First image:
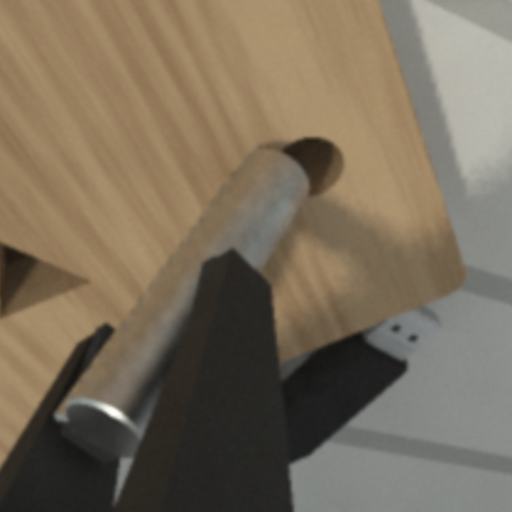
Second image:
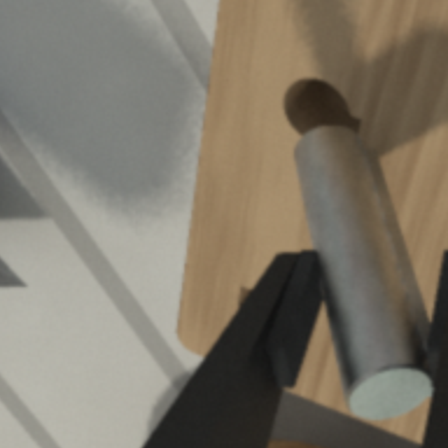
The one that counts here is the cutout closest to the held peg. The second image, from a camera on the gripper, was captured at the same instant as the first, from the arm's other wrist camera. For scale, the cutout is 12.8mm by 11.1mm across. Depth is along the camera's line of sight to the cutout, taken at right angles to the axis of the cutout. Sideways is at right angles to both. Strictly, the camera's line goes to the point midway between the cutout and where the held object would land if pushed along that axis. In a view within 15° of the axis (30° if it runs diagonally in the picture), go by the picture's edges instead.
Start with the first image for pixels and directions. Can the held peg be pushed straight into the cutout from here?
Not yet. Tilt the held peg's rear end 35 degrees right, pivoting on its tip. Shift the held peg 4.9 mm right and 3.1 mm away from the camera. Then push it straight in.
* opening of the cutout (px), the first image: [308, 167]
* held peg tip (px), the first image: [277, 176]
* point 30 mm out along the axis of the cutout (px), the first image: [353, 298]
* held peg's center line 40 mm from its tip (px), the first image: [135, 385]
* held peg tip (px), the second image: [328, 151]
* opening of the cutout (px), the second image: [316, 111]
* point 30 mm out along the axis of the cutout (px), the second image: [212, 199]
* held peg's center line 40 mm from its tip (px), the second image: [379, 350]
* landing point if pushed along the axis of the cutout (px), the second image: [339, 141]
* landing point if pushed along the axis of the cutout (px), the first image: [272, 161]
